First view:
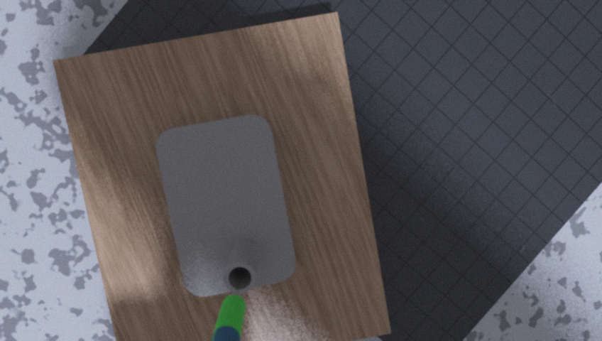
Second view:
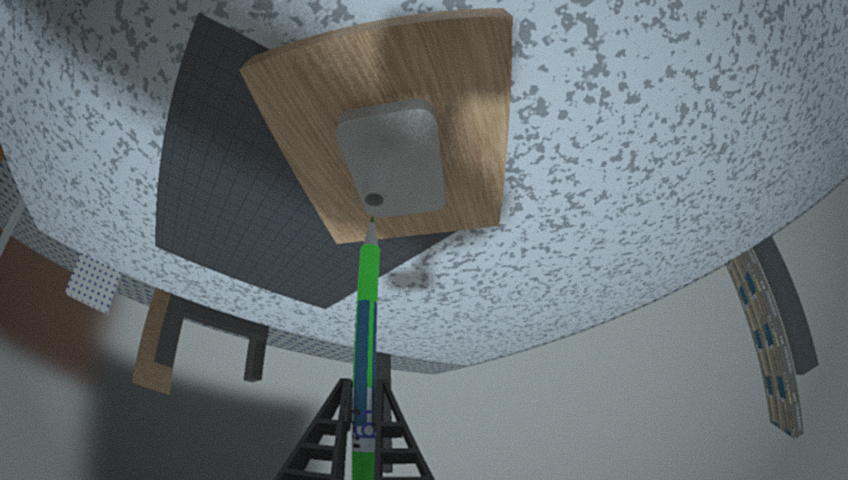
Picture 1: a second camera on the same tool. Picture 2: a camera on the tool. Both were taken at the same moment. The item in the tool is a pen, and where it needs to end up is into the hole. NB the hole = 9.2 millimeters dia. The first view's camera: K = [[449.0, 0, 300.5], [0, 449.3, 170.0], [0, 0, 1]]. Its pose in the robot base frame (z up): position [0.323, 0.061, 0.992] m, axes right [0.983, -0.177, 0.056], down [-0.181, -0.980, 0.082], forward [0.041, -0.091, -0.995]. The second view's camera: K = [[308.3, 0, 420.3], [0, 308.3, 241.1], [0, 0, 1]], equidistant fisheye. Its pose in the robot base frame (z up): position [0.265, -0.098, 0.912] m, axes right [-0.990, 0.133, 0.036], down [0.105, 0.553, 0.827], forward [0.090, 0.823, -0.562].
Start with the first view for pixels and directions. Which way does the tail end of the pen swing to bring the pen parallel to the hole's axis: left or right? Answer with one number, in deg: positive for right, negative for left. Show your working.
Leading end at [237, 288]
30 mm back along its center line: [230, 321]
If it were straight, that would be at [229, 321]
The difference has a component of 0.5 px right
At about 3.2 px/mm, that's 0.5 / 3.2 = 0.2 mm
Its tail end leans asin(0.2 / 30) = 0° that way
Final answer: 0
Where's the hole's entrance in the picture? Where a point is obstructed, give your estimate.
[239, 278]
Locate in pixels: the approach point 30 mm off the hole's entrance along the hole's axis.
[232, 306]
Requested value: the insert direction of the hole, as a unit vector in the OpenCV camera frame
[-0.06, -0.08, 1.00]
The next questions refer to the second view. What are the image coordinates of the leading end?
[372, 216]
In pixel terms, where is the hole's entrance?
[374, 199]
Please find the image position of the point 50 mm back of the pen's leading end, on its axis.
[366, 322]
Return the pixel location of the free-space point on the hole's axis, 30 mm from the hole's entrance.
[370, 253]
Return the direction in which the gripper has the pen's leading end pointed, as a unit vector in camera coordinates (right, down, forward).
[-0.03, -0.83, 0.56]
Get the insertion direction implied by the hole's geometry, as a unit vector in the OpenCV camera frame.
[-0.04, -0.83, 0.56]
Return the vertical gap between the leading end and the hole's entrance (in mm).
10.4 mm
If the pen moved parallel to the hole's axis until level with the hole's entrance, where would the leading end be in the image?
[374, 199]
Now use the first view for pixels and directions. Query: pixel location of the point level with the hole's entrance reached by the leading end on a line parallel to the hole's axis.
[239, 279]
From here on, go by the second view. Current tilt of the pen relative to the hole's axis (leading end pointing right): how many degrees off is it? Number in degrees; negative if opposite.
0
